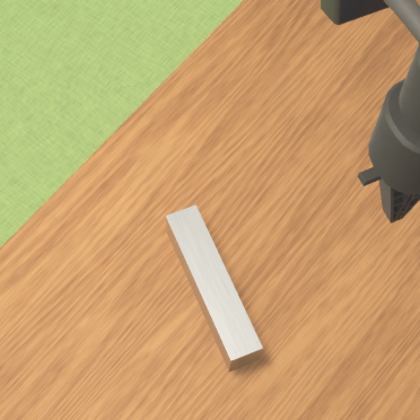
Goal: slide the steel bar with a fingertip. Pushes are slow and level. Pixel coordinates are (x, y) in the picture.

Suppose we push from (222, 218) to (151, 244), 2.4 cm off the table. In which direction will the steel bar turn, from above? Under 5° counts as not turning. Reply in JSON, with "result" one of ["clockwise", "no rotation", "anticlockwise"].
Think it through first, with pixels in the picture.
In the picture, it goes mostly left.
The center of mass is at (212, 286).
The push's line passes above the center of mass.
Pushing left, above the center of mass, turns it counterclockwise.
Answer: {"result": "anticlockwise"}
